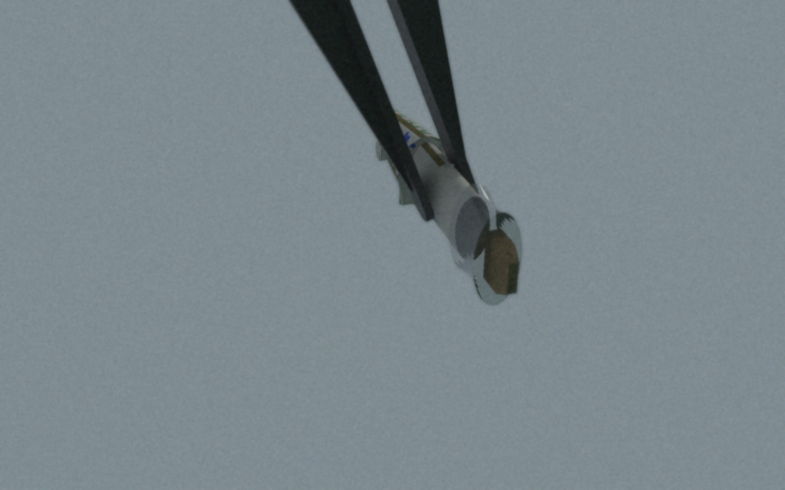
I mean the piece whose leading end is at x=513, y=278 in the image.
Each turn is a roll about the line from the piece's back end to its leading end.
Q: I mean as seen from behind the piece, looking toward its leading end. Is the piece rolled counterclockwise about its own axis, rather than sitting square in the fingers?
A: yes
